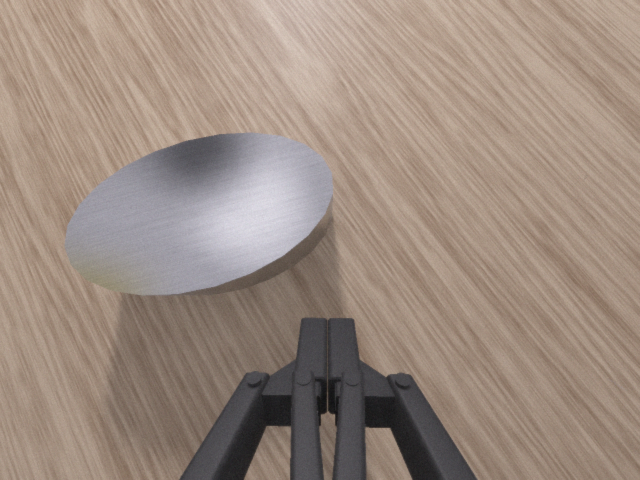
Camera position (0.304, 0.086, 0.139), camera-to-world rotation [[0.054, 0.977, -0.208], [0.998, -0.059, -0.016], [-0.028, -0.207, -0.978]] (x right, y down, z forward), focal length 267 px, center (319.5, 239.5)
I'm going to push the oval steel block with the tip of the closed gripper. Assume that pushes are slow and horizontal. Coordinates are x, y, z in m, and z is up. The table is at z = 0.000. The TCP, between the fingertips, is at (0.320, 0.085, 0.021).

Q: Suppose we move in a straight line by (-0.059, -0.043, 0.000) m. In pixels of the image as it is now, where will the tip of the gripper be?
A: (228, 206)

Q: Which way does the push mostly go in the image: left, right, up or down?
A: up

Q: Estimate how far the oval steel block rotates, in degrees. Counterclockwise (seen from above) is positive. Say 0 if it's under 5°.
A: 13
